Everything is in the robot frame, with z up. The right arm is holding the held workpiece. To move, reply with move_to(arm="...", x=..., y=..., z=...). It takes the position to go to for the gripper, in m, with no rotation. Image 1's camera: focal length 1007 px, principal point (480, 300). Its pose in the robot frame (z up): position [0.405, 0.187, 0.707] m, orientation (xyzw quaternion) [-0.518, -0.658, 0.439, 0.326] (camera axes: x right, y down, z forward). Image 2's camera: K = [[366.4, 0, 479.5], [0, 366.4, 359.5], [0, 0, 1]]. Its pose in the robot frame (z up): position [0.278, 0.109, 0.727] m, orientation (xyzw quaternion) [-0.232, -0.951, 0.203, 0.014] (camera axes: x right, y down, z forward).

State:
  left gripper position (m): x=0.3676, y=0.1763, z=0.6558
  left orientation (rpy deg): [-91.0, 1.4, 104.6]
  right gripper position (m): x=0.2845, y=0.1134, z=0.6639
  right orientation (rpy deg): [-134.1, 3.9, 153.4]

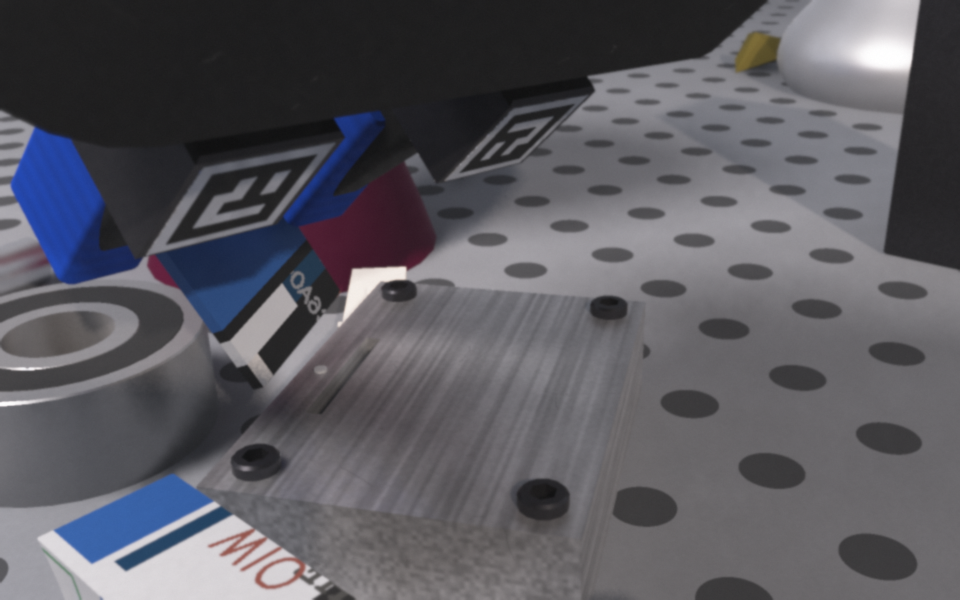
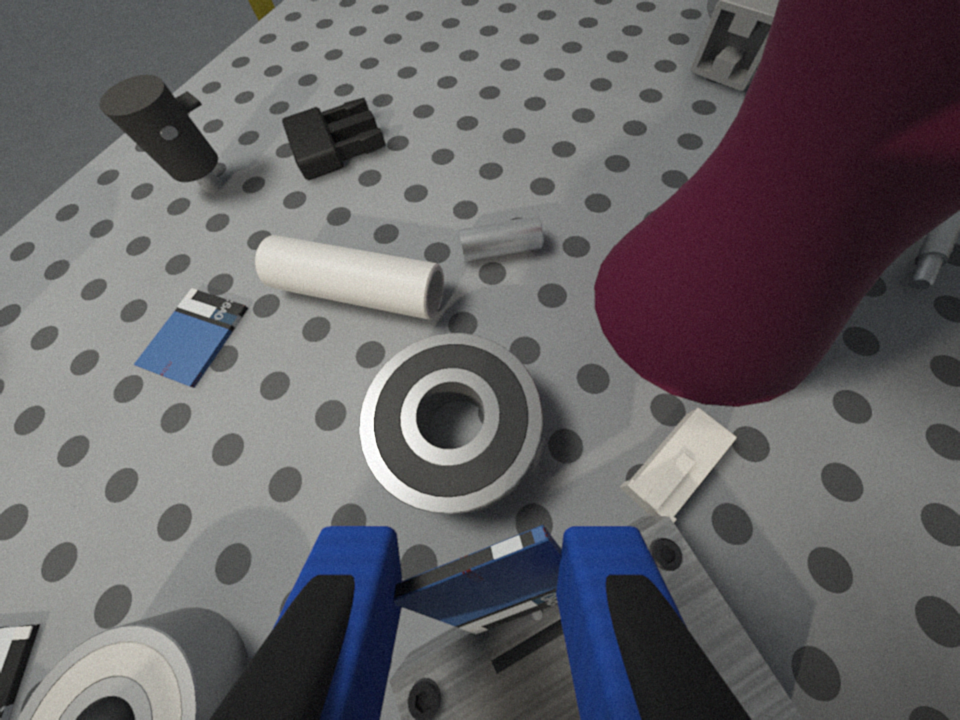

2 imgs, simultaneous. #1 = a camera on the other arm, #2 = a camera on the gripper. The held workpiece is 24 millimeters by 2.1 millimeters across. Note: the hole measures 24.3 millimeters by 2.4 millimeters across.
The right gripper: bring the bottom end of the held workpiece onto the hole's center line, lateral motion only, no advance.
move_to(arm="right", x=0.2841, y=0.1200, z=0.6639)

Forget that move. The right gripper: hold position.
move_to(arm="right", x=0.2845, y=0.1134, z=0.6639)
